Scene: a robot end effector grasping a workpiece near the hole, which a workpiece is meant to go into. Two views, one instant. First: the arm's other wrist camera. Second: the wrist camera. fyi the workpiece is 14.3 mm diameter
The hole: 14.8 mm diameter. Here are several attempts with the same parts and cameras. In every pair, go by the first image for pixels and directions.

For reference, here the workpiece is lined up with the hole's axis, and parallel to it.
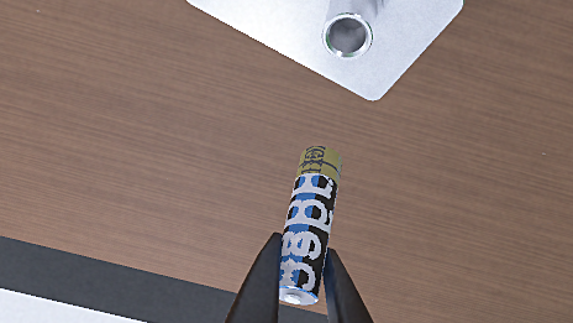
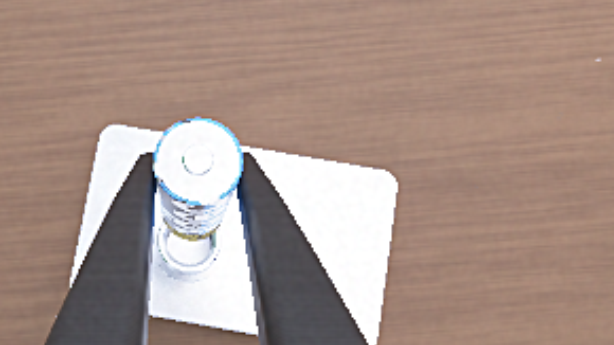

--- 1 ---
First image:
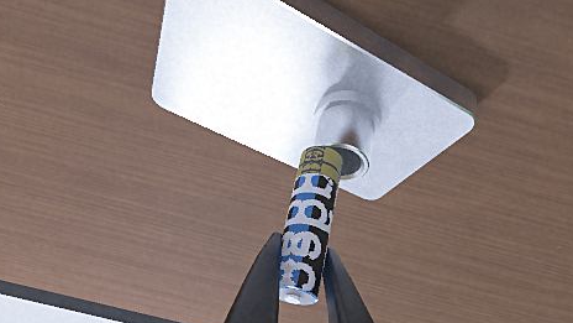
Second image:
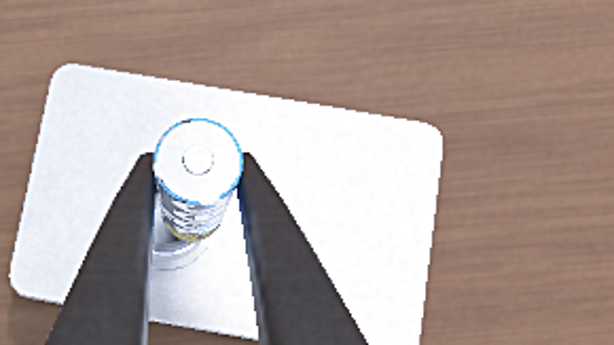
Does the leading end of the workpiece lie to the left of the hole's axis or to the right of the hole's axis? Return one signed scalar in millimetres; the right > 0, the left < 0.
-6.1
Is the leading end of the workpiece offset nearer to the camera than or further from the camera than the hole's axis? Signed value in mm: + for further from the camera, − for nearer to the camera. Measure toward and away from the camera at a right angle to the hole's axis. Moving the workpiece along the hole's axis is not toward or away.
-1.2

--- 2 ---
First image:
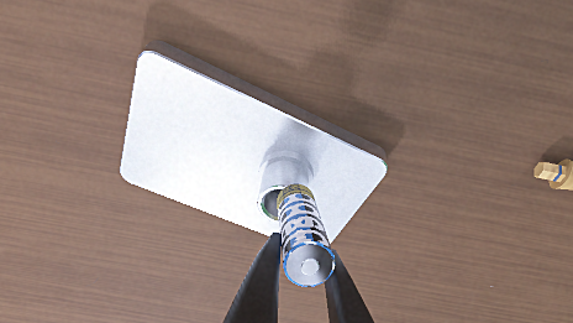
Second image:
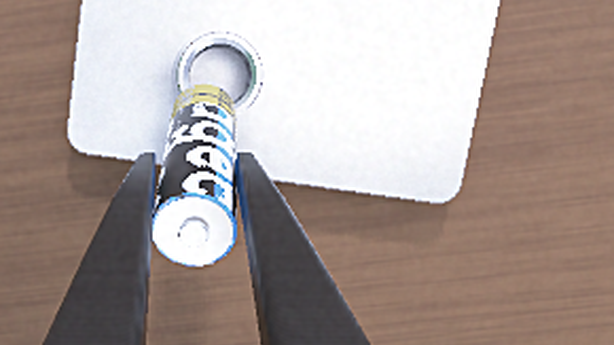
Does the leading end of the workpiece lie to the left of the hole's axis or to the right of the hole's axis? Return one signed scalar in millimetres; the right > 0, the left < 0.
5.2
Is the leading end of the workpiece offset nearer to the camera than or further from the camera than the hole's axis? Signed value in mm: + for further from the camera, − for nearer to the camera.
-7.6
